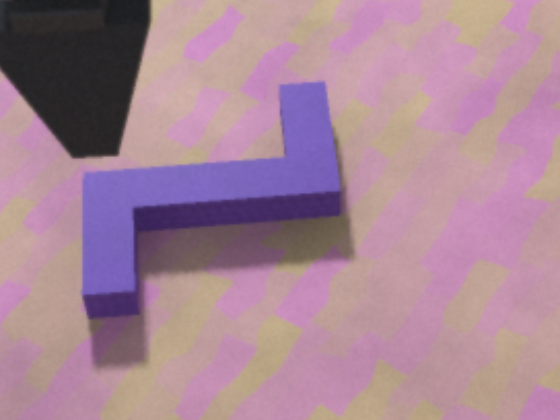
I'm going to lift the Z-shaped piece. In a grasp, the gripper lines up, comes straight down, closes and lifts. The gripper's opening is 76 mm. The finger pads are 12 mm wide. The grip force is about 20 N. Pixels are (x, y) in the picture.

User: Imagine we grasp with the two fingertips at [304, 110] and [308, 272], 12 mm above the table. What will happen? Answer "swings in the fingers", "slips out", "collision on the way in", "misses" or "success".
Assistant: collision on the way in
